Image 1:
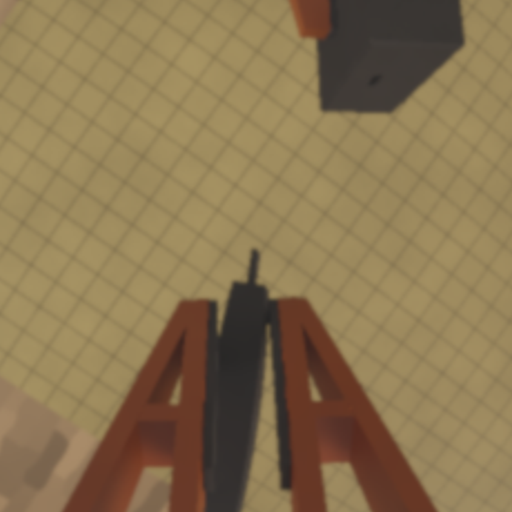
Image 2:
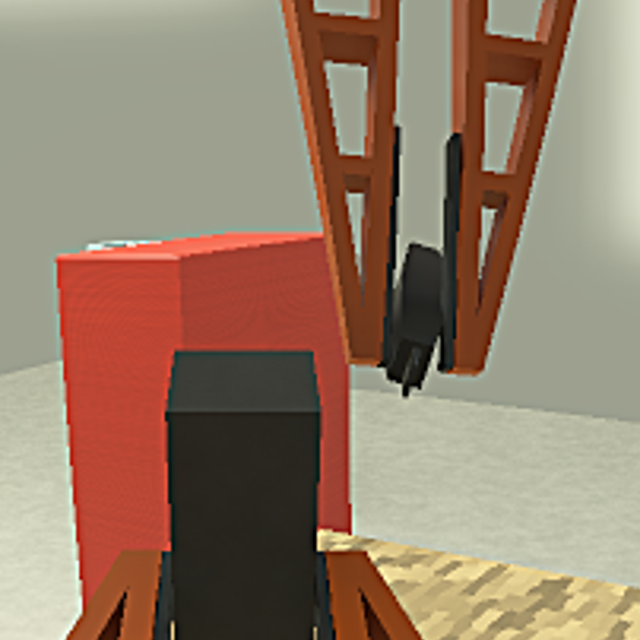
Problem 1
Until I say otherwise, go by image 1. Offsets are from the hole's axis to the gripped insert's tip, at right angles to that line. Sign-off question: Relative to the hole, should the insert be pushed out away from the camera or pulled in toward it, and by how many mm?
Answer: Out away from the camera, 5.7 mm

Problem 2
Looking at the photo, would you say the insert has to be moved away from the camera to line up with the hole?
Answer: Yes

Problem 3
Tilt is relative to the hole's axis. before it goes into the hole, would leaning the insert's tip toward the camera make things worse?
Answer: no

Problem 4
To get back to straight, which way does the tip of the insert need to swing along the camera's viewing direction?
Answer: Toward the camera

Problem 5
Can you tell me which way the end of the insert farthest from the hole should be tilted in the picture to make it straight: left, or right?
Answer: Right

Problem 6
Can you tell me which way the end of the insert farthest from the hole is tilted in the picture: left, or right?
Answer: Left

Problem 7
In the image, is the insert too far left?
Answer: Yes

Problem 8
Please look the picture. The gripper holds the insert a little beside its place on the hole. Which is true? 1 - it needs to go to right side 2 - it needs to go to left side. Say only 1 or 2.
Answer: 1
